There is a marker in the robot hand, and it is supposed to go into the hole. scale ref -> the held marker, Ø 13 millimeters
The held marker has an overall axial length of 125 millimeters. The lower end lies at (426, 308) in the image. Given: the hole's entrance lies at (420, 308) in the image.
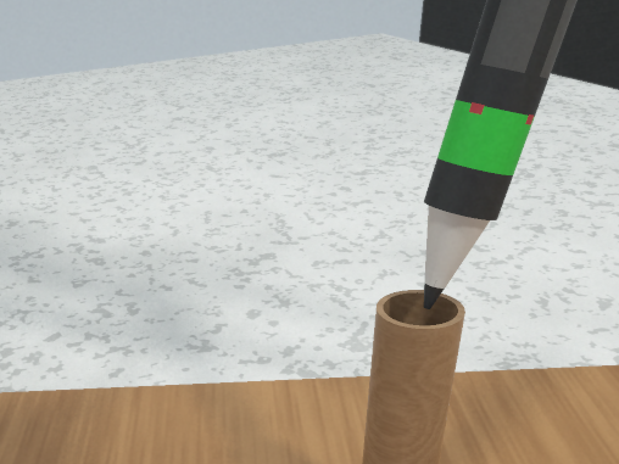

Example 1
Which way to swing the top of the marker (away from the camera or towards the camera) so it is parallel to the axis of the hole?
Towards
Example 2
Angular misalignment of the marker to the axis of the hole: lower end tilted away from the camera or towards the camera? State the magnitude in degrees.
11.7 degrees towards
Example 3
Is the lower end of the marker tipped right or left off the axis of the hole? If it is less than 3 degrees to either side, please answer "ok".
Left
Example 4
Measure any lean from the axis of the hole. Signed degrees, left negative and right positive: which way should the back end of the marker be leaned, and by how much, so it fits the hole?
-10.7°
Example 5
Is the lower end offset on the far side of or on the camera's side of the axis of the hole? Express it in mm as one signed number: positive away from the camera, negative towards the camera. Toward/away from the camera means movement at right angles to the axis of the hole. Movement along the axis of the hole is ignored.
-0.3
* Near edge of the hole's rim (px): (417, 325)
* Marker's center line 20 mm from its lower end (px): (464, 198)
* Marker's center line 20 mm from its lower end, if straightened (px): (441, 200)
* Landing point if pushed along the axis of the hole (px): (426, 309)
